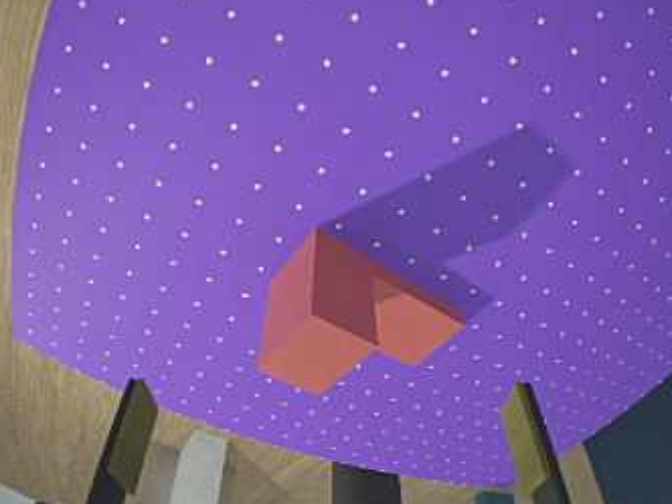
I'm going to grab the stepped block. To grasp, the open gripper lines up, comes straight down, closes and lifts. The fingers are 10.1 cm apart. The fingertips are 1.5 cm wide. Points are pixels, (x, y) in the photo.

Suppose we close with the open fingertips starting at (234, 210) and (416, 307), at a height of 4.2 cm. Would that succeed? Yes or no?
No
